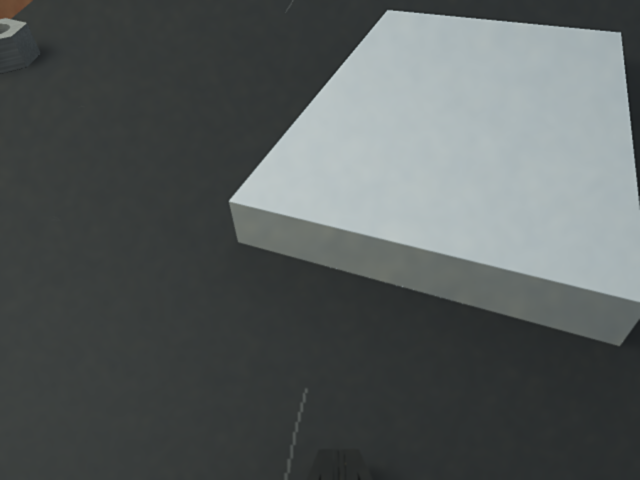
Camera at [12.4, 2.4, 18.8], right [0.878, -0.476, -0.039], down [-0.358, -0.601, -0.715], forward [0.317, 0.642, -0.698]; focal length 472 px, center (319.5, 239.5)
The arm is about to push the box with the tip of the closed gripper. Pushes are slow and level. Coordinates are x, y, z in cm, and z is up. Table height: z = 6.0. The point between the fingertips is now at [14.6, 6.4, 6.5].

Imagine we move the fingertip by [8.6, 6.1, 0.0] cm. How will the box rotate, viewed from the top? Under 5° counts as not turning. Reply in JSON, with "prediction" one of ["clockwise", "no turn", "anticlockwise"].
{"prediction": "no turn"}
